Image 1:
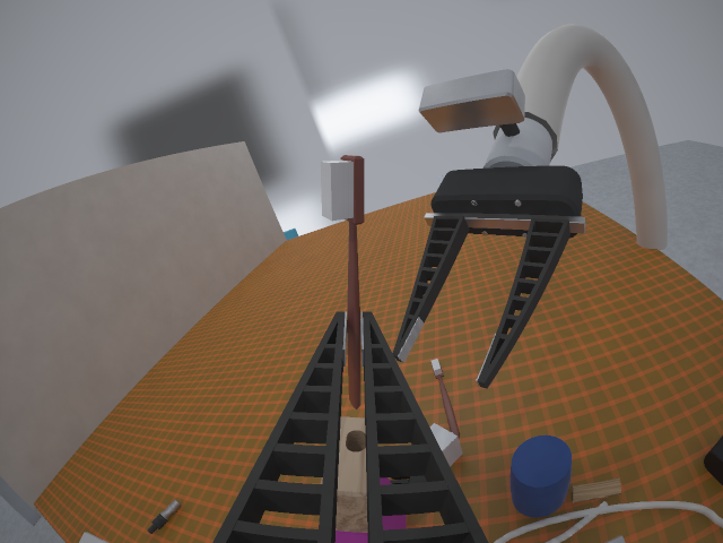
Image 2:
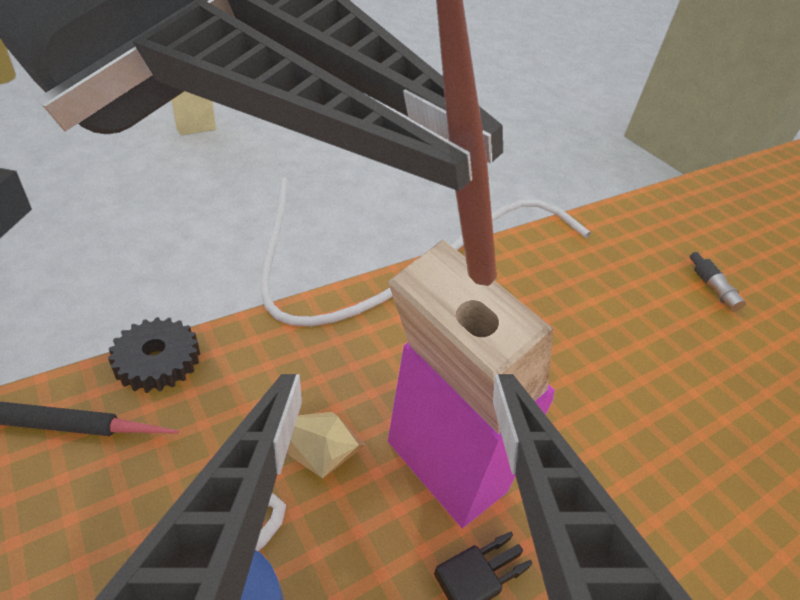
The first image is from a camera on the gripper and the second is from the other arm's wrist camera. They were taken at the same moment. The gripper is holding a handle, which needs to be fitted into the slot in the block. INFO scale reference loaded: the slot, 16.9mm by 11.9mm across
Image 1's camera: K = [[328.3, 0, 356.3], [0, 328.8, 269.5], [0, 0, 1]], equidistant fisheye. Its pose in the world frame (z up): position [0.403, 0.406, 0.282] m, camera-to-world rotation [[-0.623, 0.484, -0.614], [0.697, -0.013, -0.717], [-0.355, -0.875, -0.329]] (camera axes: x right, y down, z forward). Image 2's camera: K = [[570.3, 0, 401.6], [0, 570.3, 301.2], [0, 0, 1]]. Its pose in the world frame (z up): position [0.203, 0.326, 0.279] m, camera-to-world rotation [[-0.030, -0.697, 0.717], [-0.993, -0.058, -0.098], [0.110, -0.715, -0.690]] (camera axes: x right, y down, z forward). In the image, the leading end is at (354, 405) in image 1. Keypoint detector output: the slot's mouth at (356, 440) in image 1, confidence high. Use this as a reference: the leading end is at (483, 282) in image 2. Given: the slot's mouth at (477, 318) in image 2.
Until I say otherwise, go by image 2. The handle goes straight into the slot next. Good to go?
Not yet. Twist the handle 34° clockwise, as seen from its back end. Shift the handle 3 mm left. Then guide it straight in.
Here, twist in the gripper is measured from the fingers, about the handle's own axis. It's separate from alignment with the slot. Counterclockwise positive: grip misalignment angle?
+29°
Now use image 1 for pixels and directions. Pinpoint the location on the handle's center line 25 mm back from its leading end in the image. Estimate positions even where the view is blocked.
(354, 372)
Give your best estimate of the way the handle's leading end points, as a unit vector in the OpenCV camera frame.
[0.01, 0.92, 0.40]
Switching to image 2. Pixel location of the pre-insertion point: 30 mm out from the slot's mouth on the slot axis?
(471, 269)
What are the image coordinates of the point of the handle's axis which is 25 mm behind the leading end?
(477, 230)
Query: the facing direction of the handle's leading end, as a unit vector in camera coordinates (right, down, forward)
[0.19, 0.55, 0.81]
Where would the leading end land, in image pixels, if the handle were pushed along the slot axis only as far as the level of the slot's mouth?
(487, 323)
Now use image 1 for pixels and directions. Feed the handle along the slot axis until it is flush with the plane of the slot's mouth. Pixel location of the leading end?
(355, 435)
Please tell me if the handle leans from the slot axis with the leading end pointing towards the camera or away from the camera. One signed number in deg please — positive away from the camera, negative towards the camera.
+1
